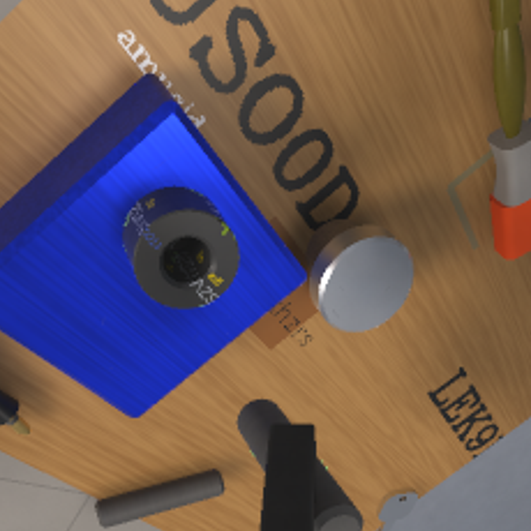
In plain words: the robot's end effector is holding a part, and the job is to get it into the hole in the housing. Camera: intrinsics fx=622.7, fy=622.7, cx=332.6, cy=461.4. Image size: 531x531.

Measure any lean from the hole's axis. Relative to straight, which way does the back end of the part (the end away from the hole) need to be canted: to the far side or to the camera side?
Far side
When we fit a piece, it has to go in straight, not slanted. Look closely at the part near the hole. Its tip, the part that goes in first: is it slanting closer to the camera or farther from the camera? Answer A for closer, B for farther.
B
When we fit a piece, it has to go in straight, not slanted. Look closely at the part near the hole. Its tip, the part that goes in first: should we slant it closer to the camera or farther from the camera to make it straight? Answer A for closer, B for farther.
A
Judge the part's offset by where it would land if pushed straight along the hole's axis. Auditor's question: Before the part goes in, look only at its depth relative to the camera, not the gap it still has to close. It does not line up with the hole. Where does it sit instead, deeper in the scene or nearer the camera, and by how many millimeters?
Deeper in the scene, 25 mm
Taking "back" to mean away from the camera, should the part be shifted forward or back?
forward
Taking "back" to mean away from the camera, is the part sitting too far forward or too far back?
too far back
